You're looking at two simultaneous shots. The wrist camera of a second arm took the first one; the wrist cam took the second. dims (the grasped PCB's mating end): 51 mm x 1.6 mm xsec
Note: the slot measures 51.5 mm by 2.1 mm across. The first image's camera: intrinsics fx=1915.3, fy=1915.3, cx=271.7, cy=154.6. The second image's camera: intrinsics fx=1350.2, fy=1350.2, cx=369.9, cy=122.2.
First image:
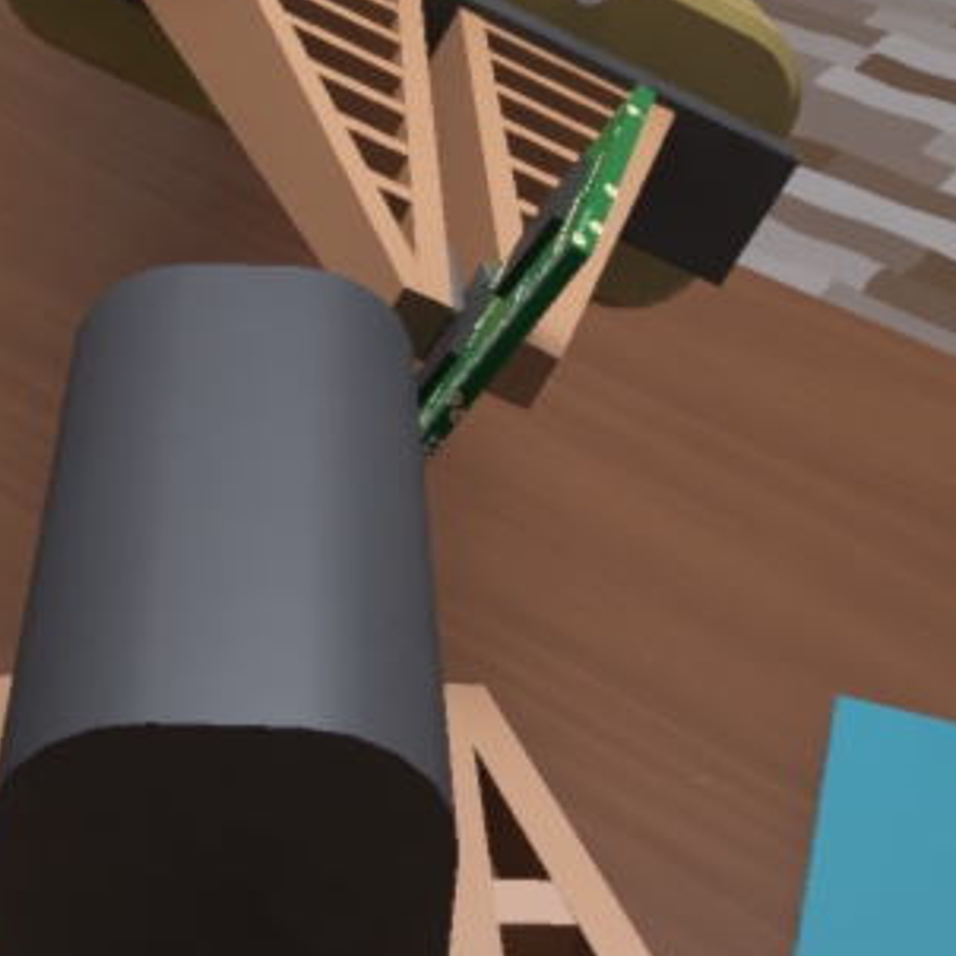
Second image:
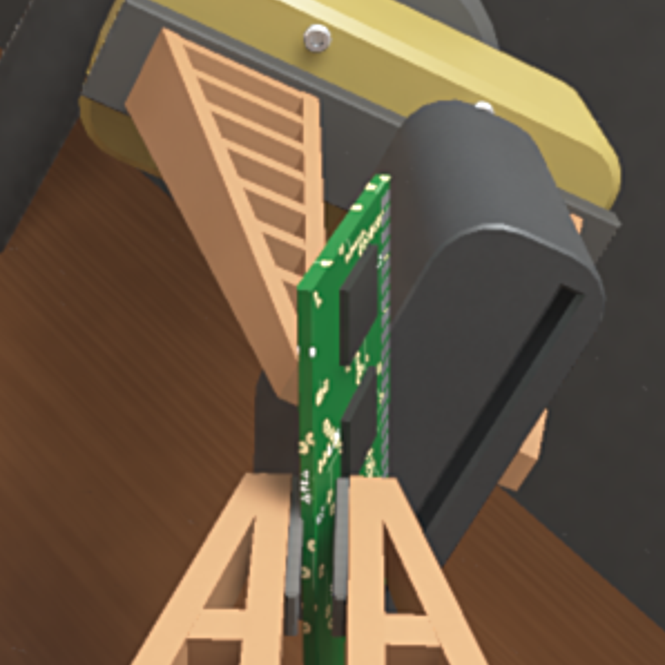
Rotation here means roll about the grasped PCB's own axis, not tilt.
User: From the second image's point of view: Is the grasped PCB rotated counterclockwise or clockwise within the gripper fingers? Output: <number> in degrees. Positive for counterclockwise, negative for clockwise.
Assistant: 3

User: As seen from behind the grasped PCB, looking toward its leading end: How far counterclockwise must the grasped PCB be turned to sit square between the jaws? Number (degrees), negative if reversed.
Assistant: -3
